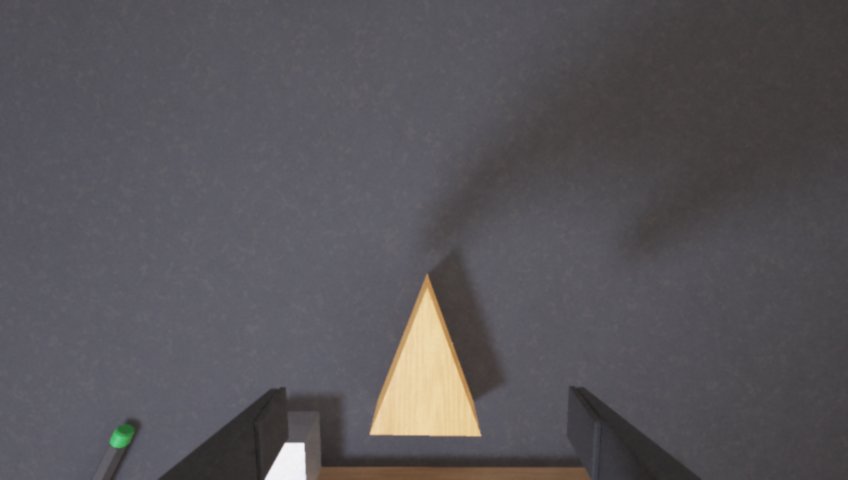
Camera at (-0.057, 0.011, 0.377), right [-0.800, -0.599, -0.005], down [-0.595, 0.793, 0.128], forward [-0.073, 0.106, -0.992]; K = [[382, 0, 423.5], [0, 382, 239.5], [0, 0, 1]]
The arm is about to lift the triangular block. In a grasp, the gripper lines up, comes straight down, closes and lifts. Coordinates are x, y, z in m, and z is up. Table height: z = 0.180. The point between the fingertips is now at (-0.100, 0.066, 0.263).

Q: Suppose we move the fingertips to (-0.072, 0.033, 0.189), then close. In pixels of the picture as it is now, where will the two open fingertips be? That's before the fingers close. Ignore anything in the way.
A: (331, 244) and (511, 243)

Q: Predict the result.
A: The fingers miss it, and close on air.
